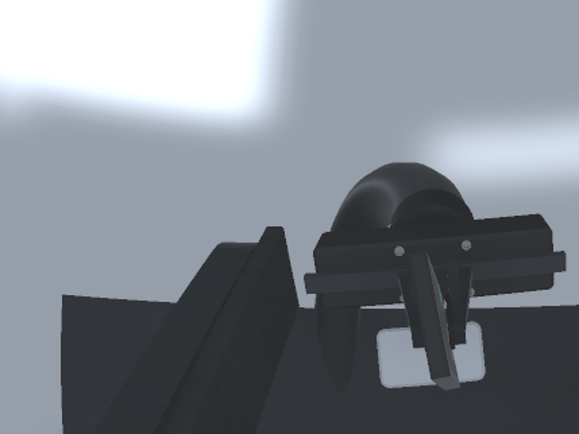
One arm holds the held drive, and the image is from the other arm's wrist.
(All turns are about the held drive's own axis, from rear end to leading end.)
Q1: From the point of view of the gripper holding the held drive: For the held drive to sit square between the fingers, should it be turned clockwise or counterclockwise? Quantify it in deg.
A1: Counterclockwise, 6°
